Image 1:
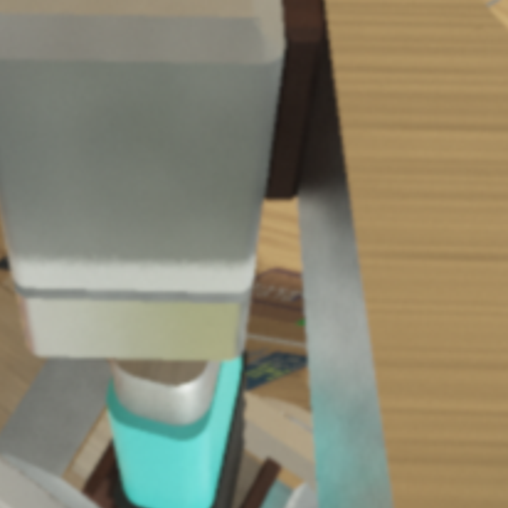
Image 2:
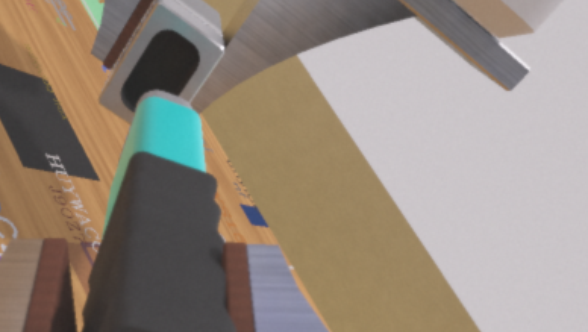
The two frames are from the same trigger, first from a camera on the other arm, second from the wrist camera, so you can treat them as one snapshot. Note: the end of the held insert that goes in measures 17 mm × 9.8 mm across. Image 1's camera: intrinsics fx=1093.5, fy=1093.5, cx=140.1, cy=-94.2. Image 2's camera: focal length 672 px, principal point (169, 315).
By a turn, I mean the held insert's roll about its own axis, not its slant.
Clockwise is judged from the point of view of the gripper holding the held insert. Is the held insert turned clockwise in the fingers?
yes
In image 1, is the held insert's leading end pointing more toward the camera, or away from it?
toward
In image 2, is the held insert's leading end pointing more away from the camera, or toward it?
away
